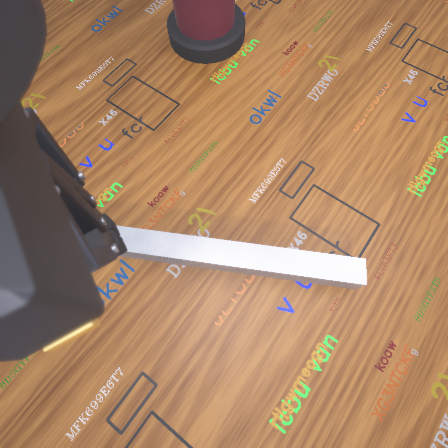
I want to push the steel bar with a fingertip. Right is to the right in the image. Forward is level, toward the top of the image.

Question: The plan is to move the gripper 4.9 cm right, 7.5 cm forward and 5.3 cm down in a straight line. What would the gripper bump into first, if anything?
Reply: Nothing
